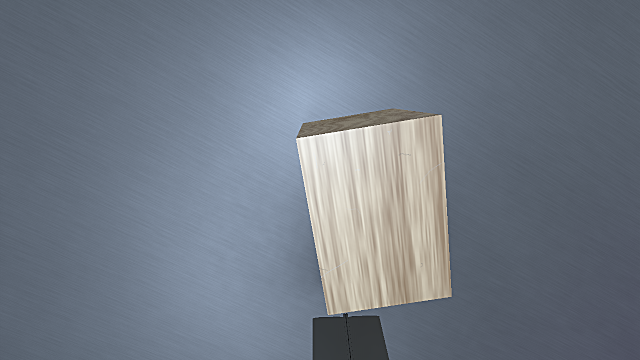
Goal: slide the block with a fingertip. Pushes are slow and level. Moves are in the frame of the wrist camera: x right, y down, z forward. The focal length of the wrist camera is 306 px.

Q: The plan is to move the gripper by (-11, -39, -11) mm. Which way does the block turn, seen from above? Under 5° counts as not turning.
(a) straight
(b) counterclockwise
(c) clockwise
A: c

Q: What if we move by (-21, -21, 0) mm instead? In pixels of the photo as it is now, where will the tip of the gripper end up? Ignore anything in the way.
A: (294, 275)

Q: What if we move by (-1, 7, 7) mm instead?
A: (340, 335)
